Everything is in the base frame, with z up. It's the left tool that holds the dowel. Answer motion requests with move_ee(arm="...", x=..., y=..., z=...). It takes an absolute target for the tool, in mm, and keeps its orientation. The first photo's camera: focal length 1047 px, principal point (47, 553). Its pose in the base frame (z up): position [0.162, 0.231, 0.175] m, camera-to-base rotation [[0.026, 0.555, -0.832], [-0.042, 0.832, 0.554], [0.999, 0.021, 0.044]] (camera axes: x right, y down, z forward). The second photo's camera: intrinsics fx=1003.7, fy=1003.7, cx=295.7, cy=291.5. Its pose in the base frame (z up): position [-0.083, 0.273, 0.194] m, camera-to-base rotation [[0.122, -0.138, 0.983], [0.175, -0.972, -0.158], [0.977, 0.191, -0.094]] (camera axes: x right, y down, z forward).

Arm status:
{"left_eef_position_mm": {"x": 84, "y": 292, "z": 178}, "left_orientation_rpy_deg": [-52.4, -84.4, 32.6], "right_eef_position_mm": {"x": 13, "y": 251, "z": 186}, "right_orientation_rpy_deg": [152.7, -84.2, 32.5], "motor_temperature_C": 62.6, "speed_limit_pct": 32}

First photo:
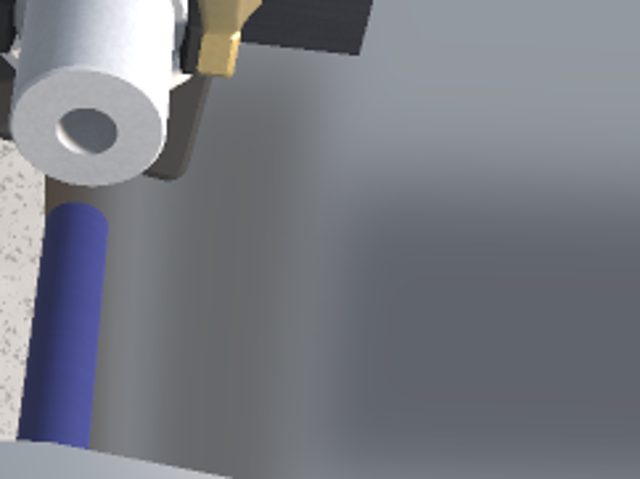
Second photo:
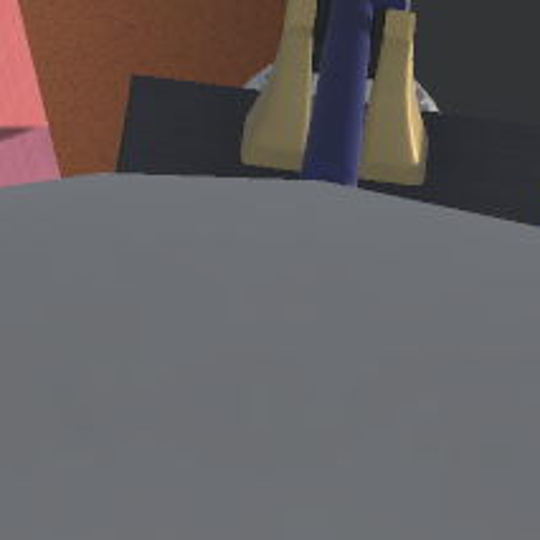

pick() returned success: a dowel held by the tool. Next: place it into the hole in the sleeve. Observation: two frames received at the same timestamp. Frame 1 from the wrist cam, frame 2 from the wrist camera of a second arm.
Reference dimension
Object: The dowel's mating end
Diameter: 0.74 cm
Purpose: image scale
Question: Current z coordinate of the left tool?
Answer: 178
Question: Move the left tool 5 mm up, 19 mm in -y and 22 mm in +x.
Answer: move_ee(arm="left", x=106, y=273, z=183)
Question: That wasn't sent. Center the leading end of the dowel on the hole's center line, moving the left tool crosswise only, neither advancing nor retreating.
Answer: move_ee(arm="left", x=82, y=295, z=178)
